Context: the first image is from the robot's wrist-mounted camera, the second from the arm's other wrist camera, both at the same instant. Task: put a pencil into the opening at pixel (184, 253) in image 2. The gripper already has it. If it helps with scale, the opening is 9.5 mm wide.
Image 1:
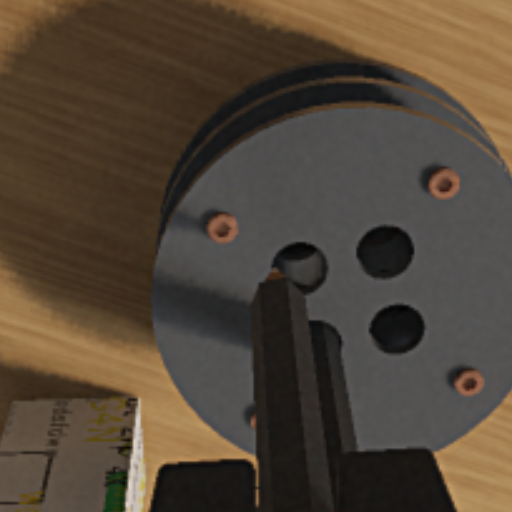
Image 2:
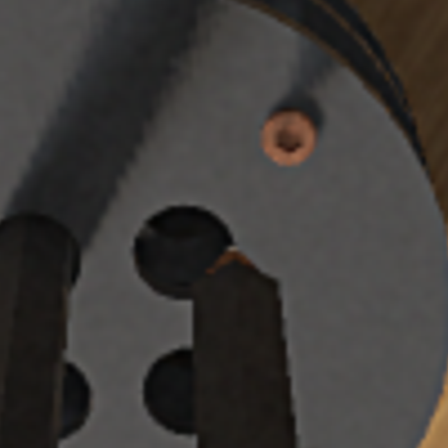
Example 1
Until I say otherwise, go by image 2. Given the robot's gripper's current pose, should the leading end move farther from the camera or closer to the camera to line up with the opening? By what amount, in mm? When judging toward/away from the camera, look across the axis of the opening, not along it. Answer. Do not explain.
Farther, 3.7 mm
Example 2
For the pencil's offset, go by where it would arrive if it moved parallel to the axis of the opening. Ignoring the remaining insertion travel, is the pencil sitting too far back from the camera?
No.
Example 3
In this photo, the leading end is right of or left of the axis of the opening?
Right
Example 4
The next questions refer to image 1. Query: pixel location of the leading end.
(274, 270)
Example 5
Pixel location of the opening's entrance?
(299, 269)
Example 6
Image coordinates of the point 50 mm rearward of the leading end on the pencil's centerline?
(288, 430)
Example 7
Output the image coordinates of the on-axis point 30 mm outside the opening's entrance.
(310, 351)
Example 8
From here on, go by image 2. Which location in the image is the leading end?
(232, 250)
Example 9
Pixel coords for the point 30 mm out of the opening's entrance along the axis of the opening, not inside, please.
(188, 397)
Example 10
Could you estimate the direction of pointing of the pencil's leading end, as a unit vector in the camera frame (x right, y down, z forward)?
[-0.01, -0.51, 0.86]
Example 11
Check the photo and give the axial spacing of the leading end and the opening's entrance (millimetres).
8.8 mm
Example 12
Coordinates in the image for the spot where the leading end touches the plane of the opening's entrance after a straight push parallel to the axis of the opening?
(229, 213)
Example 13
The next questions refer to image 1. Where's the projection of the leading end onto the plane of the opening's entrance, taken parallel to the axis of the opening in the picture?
(273, 249)
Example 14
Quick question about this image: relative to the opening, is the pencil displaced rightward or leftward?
It's displaced leftward.
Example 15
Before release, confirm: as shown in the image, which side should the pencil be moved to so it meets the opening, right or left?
Right
